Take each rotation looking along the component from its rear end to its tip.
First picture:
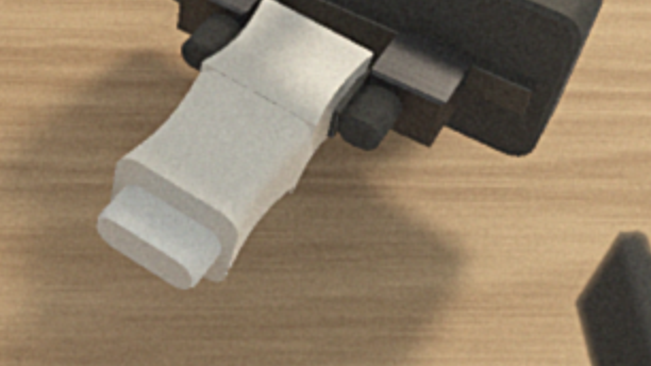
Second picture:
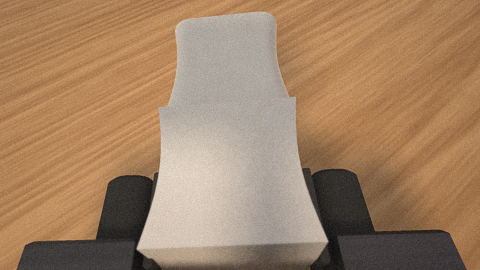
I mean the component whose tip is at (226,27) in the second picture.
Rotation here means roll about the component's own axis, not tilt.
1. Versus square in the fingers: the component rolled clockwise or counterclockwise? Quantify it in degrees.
Counterclockwise, 4 deg
